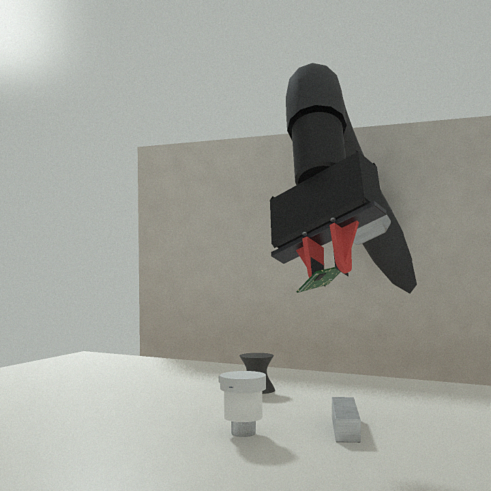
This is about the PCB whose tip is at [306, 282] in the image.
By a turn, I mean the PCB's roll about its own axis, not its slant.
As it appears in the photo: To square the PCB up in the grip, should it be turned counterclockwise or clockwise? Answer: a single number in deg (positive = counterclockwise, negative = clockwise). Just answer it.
-19.1
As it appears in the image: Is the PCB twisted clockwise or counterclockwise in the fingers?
Counterclockwise
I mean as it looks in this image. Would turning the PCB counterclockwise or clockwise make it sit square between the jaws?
Clockwise
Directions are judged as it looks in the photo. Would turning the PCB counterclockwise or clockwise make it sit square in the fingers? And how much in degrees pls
Clockwise, 19.1°
